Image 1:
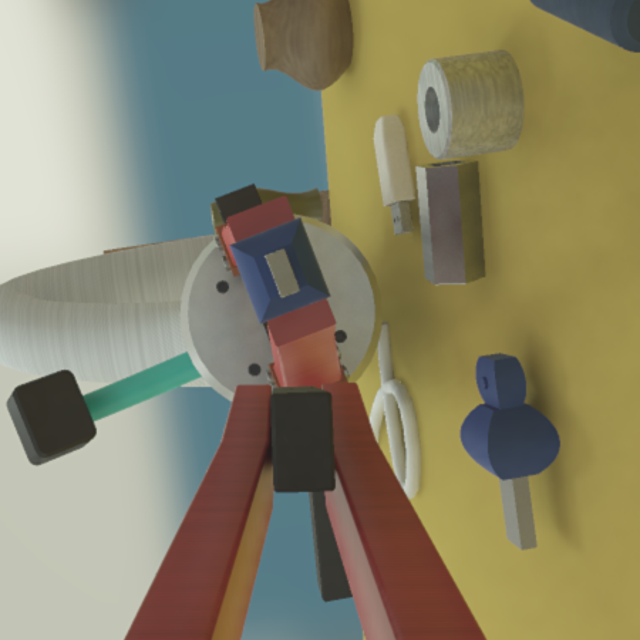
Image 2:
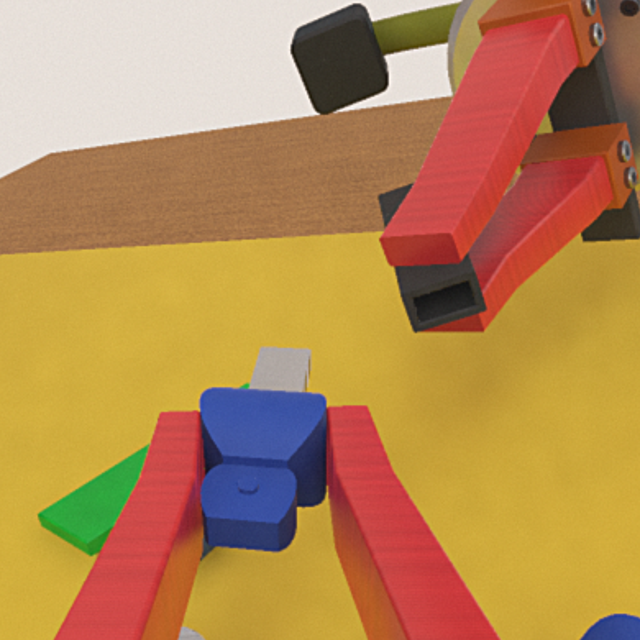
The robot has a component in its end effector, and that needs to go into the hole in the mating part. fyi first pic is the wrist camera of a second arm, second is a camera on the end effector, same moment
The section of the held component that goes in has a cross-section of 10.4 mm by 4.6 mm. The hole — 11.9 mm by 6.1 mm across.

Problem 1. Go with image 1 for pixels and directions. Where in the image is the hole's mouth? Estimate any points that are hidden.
(295, 421)
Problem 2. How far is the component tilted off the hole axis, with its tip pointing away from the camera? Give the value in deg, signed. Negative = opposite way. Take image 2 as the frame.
-0.8
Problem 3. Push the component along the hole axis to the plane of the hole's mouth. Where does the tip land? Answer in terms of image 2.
(286, 346)
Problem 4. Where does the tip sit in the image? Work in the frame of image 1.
(282, 273)
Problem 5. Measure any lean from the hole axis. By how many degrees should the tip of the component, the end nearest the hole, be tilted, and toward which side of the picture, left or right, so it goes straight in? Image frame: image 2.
8.0° to the left
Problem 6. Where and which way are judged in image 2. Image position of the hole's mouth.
(443, 302)
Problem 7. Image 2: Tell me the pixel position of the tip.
(286, 356)
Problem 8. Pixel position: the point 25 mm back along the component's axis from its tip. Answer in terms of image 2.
(268, 428)
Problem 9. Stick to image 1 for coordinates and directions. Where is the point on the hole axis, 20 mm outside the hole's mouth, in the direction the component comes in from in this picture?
(293, 417)
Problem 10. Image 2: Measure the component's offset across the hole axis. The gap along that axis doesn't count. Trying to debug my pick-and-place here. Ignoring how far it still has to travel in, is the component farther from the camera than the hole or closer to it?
Farther
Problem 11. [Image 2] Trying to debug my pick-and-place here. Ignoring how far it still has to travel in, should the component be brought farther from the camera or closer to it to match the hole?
Closer
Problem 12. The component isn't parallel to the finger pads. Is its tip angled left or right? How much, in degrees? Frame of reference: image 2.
9.9 deg right
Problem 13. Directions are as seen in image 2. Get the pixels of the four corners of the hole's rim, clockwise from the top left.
(411, 299), (468, 281), (476, 306), (419, 323)
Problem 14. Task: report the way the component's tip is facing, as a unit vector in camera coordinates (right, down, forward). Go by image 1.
[0.00, 0.07, -1.00]
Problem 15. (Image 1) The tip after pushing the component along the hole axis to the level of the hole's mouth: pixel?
(282, 271)
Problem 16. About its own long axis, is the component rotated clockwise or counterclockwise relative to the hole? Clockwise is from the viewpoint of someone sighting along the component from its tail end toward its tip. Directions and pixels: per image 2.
Clockwise
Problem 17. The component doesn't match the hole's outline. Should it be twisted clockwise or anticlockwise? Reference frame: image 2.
anticlockwise
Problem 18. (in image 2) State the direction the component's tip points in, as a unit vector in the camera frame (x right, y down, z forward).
[0.20, -0.51, 0.84]
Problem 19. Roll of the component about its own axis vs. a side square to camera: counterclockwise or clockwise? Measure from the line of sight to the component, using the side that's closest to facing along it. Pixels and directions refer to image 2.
Counterclockwise
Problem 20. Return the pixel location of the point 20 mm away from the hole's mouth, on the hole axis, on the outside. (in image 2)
(459, 352)
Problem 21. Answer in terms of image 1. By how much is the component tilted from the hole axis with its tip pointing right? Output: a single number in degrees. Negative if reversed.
1.0
